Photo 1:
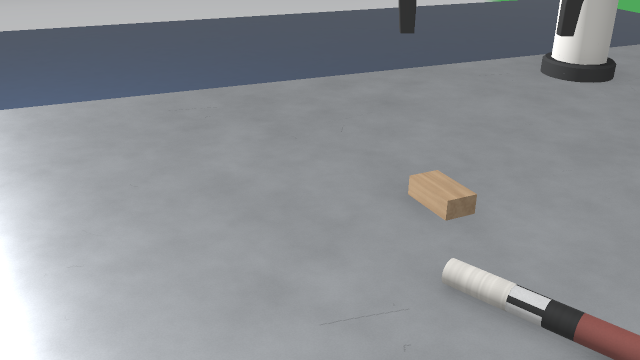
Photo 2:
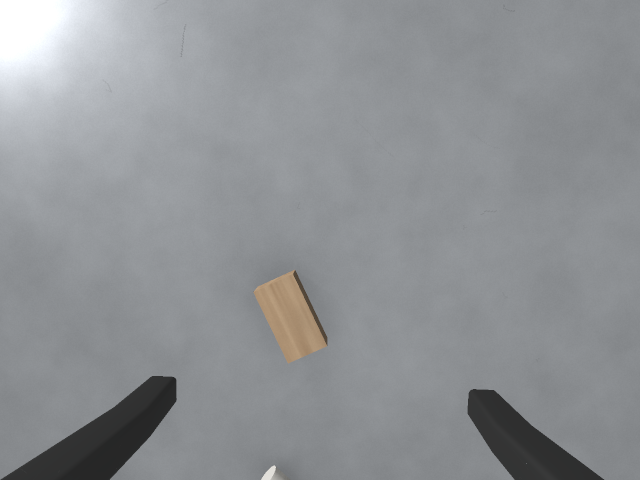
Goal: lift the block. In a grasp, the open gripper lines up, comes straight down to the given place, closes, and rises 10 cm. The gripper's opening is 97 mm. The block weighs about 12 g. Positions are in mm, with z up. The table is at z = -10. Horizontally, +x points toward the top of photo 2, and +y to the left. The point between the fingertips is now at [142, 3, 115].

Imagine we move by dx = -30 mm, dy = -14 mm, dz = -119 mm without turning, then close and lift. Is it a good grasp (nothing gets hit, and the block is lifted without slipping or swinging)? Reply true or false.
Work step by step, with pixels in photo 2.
Open fingertips: [269, 350] and [426, 357]
Their height above the table: 6 mm
Way in: clear.
The fingers overlap it by 10 mm from their tips.
They only catch its edge, so the first finger pushes it aside.
Answer: false
